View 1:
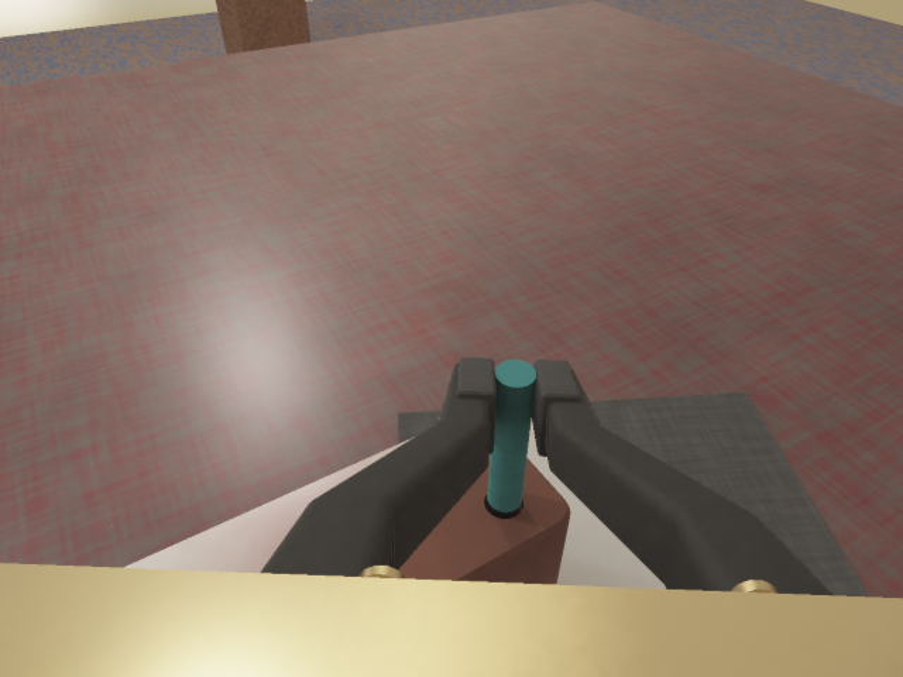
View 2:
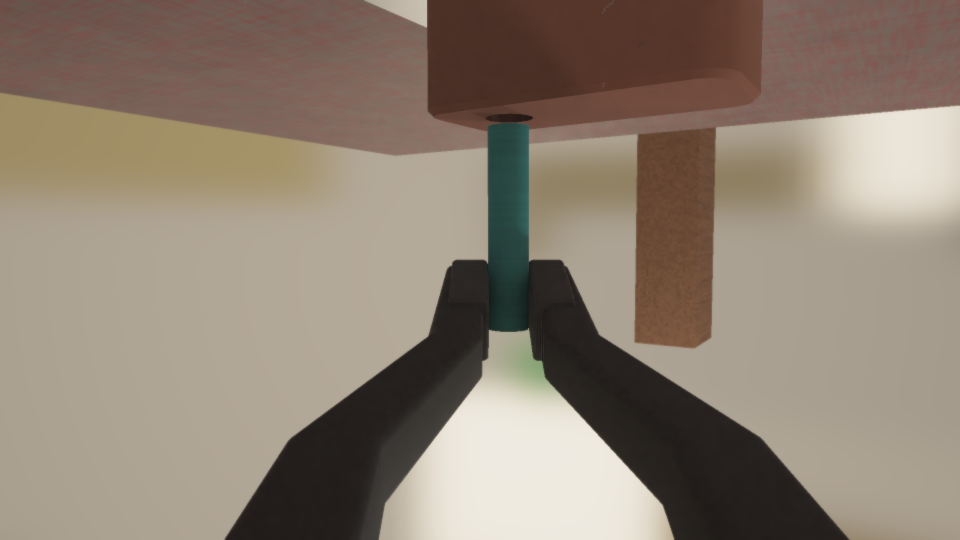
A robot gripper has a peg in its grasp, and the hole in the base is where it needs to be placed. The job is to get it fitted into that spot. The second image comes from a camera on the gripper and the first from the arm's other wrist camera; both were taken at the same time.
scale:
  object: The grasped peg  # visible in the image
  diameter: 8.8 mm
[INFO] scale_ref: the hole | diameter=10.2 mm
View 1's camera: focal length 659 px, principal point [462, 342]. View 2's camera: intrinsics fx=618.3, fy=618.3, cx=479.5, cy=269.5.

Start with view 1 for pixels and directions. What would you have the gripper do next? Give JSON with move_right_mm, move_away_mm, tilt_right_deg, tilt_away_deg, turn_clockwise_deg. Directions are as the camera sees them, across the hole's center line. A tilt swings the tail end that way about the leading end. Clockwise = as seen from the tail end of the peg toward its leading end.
{"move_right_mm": -0.2, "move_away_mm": -0.1, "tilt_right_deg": 0, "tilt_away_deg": 0, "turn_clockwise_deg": 0}
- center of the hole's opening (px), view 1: [503, 502]
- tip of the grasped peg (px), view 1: [504, 497]
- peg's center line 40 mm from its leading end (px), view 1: [514, 384]
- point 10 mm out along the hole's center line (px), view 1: [506, 477]
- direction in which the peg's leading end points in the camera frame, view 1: [-0.01, 0.77, 0.64]
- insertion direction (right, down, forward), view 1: [-0.01, 0.77, 0.64]
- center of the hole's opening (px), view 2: [509, 118]
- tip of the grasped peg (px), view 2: [508, 126]
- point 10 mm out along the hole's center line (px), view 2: [509, 165]
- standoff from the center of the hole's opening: 0.0017 m
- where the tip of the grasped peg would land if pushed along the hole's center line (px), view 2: [508, 118]
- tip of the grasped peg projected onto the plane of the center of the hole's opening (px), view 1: [504, 502]
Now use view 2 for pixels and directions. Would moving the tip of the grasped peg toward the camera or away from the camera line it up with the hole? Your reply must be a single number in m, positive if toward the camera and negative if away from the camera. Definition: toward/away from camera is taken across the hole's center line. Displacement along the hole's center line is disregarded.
0.0001
